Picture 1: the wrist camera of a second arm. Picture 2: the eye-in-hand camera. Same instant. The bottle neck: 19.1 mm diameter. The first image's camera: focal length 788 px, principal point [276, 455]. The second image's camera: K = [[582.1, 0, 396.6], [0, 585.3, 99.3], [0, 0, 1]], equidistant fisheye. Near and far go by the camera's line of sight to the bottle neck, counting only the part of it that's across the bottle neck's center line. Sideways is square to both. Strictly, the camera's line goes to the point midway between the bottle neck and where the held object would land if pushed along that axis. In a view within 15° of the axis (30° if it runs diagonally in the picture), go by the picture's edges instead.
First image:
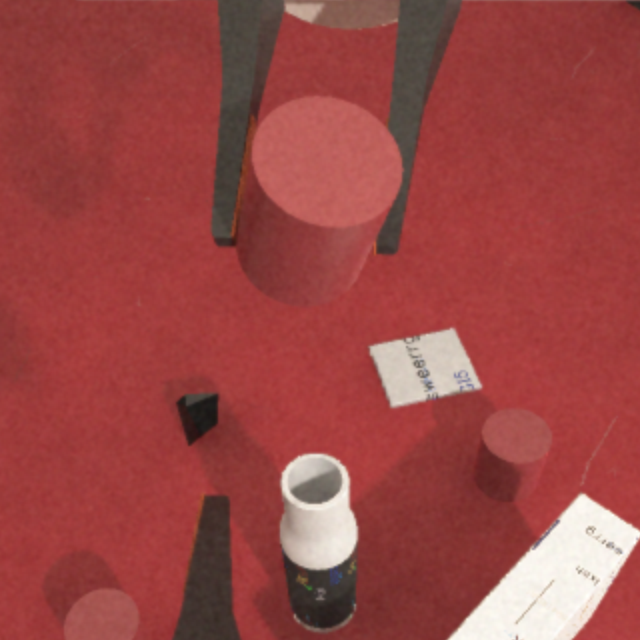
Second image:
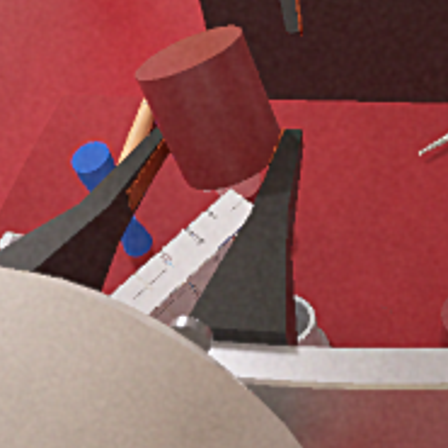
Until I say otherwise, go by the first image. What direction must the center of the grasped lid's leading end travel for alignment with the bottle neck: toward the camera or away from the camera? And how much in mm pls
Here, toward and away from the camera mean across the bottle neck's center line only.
toward, 0.1 mm
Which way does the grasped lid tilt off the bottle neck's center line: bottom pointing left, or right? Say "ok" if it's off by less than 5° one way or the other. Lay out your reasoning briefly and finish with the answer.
Bottom at [299, 249]
20 mm back along its center line: [319, 187]
If it were straight, that would be at [293, 159]
The difference has a component of 23.8 px right
At about 5.79 px/mm, that's 23.8 / 5.79 = 4.1 mm
Its tail end leans asin(4.1 / 20) = 12° that way, so its bottom points left
Answer: left
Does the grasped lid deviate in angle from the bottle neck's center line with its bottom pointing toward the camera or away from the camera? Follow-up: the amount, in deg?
away, 19°
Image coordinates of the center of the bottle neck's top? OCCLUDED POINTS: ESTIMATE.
[314, 480]
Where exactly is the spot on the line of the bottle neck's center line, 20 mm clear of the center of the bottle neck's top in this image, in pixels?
[312, 438]
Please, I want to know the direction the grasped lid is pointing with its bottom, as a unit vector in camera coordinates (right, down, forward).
[-0.14, 0.29, 0.95]
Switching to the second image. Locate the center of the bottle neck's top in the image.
[287, 318]
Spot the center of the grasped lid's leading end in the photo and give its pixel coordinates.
[234, 158]
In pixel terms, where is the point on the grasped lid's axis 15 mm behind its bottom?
[208, 101]
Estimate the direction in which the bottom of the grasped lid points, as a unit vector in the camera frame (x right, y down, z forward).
[0.26, 0.86, 0.43]
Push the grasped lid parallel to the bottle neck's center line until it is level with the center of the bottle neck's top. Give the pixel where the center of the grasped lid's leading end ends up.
[287, 319]
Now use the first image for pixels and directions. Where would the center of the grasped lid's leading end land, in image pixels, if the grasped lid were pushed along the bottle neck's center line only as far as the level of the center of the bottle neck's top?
[315, 480]
